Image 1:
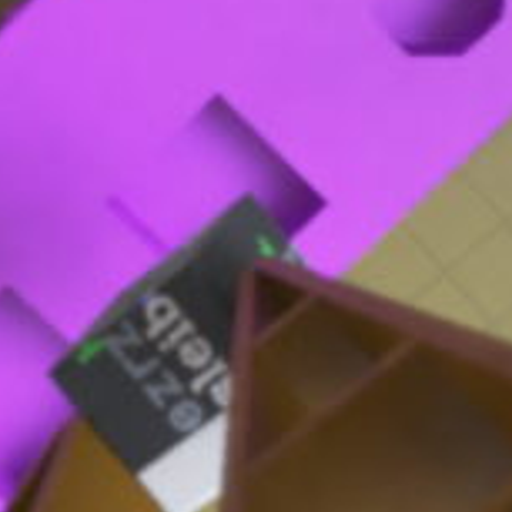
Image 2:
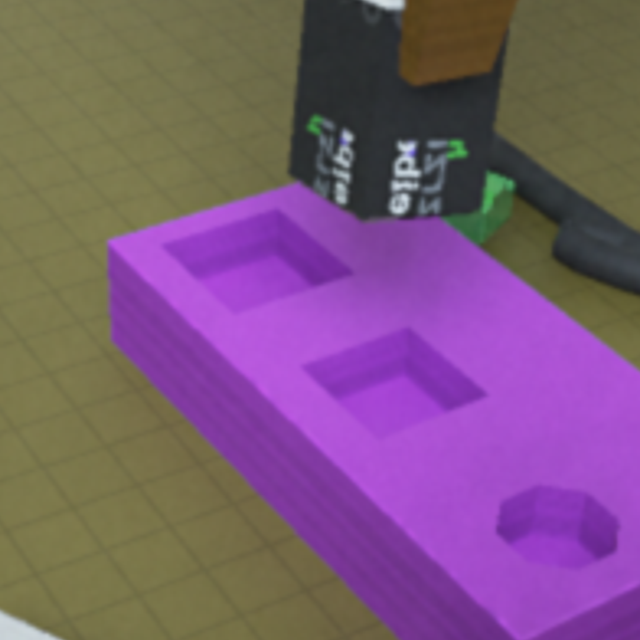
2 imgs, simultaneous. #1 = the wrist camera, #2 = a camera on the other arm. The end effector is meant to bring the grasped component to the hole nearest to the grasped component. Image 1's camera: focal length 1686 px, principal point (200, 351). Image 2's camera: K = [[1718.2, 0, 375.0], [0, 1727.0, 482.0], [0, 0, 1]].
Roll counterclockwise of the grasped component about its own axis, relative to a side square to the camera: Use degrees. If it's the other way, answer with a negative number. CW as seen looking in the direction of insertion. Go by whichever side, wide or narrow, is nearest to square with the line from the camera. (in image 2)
35
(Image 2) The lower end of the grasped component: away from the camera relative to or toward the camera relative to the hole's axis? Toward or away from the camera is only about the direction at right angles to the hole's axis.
Toward
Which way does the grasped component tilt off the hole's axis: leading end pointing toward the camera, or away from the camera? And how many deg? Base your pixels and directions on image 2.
14° toward
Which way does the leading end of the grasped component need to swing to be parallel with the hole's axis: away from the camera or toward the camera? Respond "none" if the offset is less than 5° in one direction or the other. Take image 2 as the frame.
Away
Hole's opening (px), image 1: (216, 203)
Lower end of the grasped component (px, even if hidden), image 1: (239, 308)
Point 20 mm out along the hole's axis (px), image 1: (224, 254)
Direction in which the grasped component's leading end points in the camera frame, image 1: [0.21, -0.32, 0.92]
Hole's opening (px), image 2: (394, 380)
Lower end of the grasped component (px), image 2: (383, 197)
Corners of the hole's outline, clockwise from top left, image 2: (299, 366), (408, 326), (489, 395), (378, 439)
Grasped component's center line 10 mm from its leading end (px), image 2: (393, 117)
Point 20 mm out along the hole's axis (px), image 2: (405, 253)
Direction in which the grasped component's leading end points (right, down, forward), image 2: [-0.12, 0.89, 0.44]
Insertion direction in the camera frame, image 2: [-0.06, 0.76, 0.64]
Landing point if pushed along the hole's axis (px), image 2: (369, 382)
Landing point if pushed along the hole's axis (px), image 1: (227, 230)
